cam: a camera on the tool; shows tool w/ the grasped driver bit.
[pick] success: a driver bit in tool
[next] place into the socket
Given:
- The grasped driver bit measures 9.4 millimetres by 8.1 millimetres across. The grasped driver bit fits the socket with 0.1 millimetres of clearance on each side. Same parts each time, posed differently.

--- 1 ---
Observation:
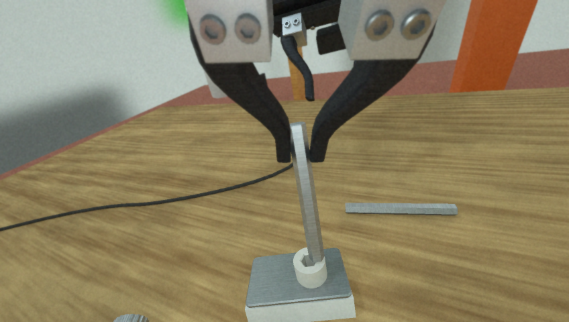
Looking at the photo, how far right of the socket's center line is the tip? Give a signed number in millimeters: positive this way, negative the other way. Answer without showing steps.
+5

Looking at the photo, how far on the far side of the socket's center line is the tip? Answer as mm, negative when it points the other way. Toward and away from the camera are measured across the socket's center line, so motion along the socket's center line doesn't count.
0

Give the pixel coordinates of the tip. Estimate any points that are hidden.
(316, 257)

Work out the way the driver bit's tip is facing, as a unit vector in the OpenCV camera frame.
[0.17, 0.94, 0.30]

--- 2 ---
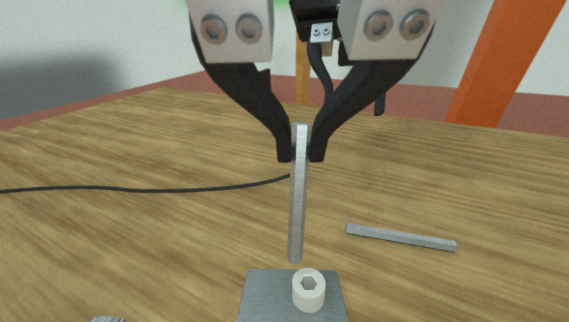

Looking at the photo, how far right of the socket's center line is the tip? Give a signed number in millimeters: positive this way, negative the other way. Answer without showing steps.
-9

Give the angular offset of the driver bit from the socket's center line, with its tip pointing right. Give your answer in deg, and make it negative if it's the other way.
-2

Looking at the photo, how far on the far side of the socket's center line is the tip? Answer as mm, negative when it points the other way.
+8

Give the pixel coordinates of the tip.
(294, 259)

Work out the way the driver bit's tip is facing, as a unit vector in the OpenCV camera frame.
[-0.03, 0.95, 0.30]

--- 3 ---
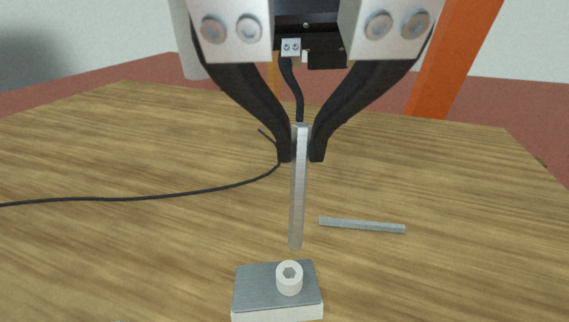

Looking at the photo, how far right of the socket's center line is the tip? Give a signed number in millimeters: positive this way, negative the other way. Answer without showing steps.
+4

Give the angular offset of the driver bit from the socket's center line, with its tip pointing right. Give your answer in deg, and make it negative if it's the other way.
-2

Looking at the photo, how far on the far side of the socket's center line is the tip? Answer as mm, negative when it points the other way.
-1

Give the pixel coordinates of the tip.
(294, 247)

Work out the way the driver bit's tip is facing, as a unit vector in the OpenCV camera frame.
[-0.02, 0.89, 0.45]

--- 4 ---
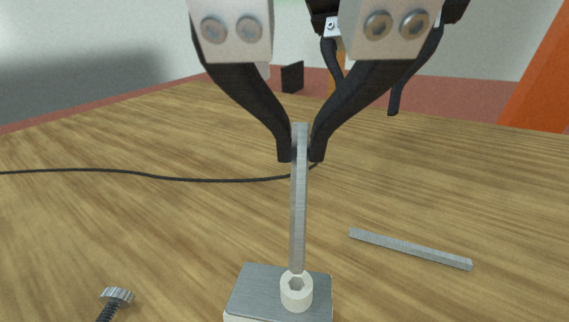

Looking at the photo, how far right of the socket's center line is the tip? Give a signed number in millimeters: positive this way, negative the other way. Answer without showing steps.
0

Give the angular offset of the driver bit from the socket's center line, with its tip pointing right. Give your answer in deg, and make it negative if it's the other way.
-2

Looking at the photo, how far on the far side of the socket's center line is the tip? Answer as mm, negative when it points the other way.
0

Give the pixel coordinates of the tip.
(296, 270)

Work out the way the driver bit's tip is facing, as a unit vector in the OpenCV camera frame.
[-0.02, 0.99, 0.17]

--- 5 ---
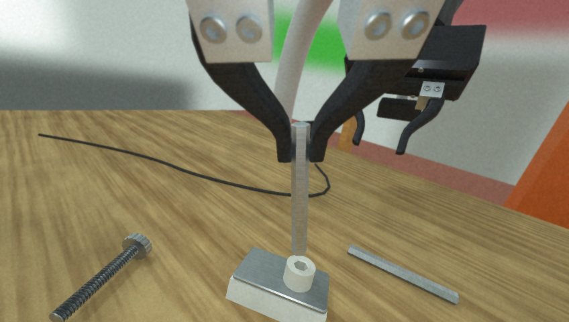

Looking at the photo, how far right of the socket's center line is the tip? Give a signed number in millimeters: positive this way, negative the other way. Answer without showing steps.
-3

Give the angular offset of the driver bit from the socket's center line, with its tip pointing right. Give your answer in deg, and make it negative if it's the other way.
+9

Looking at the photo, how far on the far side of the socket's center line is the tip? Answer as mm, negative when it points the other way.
-4

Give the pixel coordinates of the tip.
(299, 251)

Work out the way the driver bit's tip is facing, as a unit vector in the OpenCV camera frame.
[0.02, 0.92, 0.40]

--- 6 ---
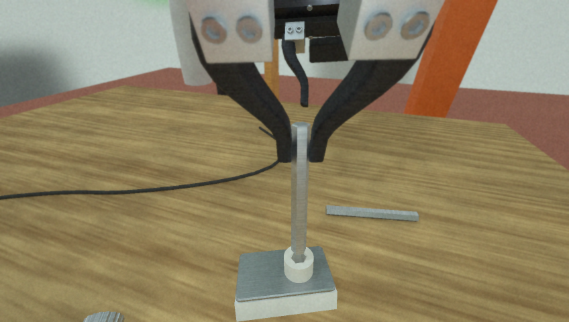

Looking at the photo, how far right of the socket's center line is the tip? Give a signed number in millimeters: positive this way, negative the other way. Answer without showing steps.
0

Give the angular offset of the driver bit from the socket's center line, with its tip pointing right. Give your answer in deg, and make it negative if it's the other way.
0

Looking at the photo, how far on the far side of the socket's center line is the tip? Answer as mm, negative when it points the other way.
0

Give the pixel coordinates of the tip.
(298, 249)

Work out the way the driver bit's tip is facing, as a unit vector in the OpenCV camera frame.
[0.01, 0.91, 0.41]

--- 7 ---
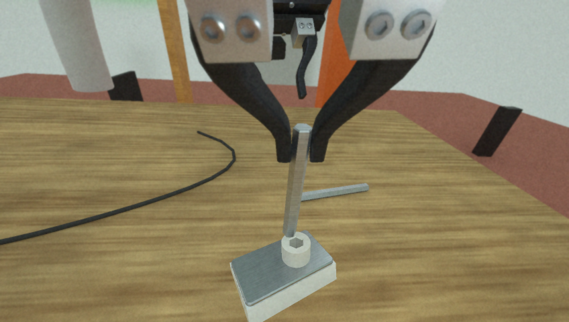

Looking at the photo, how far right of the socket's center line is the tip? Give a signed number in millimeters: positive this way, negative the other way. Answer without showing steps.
-5

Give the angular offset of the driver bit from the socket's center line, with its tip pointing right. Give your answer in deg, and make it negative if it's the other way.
-5

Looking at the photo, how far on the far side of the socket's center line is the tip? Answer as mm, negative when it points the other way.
+8

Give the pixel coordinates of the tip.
(289, 232)

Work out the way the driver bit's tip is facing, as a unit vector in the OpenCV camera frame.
[-0.07, 0.80, 0.60]

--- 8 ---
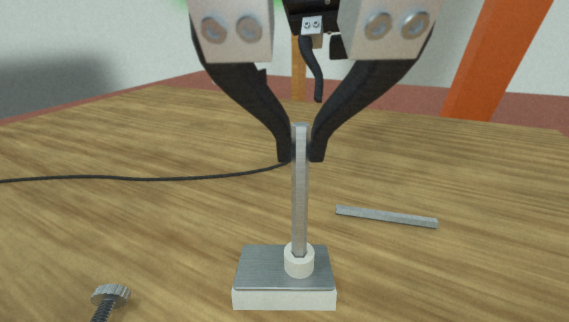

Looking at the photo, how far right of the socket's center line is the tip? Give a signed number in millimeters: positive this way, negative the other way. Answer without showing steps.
0

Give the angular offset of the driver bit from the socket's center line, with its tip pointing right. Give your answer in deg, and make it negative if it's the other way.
0

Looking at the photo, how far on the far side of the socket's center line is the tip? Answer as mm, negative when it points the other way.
0

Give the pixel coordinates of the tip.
(299, 251)

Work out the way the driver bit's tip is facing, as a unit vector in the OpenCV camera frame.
[0.02, 0.92, 0.40]
